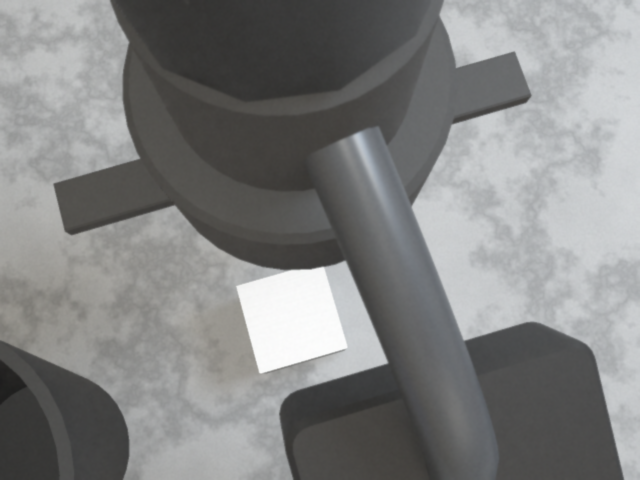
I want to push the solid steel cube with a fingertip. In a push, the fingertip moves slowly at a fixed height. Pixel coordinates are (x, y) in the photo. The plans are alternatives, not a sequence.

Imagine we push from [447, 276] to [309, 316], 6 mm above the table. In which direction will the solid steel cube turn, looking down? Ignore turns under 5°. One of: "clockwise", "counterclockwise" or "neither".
neither

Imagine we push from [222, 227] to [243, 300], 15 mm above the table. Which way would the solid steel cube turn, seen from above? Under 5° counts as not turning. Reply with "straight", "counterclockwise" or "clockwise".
counterclockwise

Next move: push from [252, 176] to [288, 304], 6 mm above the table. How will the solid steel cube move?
It slides along with almost no turn.

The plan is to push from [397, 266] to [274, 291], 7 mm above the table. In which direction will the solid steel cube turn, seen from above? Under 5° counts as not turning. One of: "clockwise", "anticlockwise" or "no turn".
anticlockwise

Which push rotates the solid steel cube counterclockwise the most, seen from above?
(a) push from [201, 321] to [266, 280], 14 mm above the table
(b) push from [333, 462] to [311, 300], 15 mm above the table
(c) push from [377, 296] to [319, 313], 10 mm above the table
(b)

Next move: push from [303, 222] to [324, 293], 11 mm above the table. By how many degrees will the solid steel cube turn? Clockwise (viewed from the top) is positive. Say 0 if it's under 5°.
18

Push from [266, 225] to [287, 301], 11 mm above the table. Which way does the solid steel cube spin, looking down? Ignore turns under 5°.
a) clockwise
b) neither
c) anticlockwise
b

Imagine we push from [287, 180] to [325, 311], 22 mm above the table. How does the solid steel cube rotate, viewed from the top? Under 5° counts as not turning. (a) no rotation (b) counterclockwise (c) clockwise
c

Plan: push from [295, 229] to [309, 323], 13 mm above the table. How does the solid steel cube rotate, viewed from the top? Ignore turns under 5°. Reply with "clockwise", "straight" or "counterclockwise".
clockwise
